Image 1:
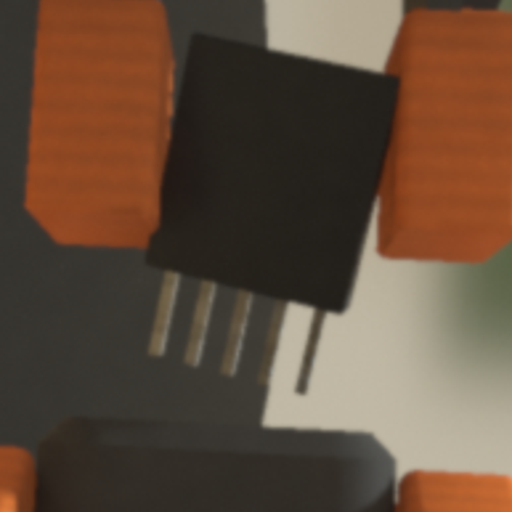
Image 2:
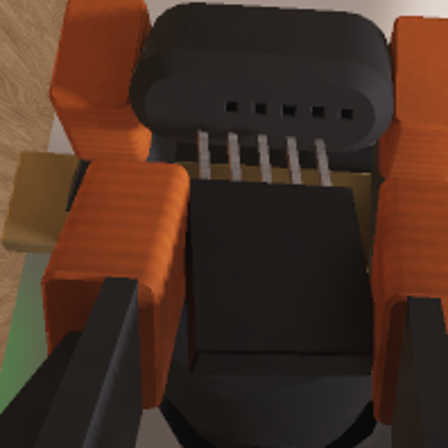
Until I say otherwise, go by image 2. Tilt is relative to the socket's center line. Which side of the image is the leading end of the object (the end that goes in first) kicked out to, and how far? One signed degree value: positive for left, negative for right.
11°

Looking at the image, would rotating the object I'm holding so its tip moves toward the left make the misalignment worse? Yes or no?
Yes

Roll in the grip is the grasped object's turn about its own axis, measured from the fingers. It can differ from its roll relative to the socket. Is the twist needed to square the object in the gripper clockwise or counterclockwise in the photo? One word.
counterclockwise

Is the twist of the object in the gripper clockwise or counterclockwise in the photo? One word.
clockwise

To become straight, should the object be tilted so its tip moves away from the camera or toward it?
It should be tilted so its tip moves away from the camera.

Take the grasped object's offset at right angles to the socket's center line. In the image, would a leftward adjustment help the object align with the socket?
No

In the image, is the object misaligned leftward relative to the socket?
Yes

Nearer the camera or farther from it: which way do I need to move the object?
Nearer the camera.

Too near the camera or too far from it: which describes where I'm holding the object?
Too far from it.

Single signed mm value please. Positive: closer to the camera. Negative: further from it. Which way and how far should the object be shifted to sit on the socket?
1.3

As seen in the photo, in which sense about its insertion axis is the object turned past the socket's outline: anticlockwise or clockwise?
clockwise

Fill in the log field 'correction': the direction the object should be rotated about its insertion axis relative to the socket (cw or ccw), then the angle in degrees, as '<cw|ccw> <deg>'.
ccw 10

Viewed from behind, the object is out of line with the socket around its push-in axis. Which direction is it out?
Clockwise
